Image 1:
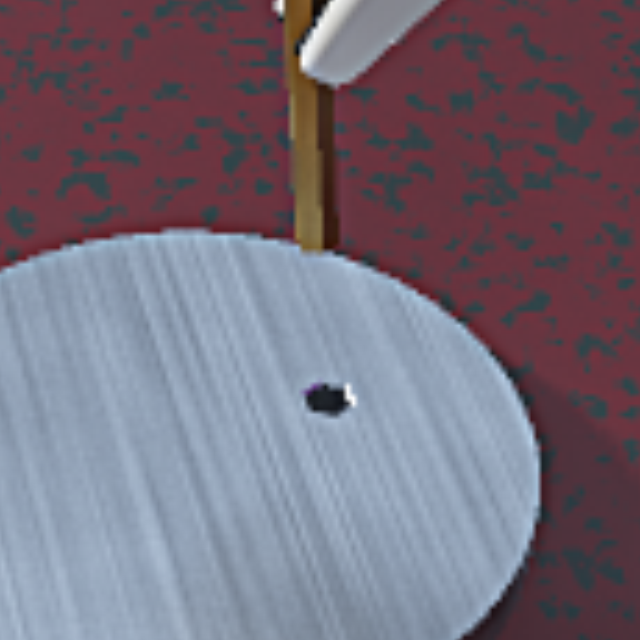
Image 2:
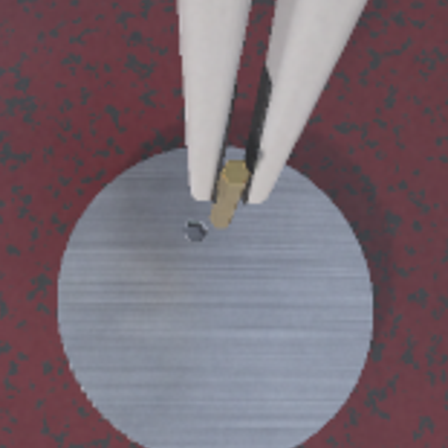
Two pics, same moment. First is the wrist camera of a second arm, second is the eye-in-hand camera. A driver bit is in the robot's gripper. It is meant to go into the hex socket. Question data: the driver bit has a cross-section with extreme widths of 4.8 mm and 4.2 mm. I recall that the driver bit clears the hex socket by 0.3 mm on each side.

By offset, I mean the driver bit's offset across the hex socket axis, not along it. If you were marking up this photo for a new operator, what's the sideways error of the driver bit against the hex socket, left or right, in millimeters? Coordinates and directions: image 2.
Right, 1 mm

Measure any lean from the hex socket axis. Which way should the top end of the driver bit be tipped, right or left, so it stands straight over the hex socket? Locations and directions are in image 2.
It should be tipped right.

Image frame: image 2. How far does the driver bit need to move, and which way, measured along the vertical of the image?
3 mm toward the top

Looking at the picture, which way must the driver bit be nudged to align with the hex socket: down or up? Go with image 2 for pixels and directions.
Up

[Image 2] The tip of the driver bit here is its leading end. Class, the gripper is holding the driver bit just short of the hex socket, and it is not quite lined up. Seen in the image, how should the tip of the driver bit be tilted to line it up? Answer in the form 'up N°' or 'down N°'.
down 4°

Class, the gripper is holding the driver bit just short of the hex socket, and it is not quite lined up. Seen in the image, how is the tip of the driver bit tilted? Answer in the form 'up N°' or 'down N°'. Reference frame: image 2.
up 4°

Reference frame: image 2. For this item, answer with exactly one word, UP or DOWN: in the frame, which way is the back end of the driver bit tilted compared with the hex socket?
DOWN
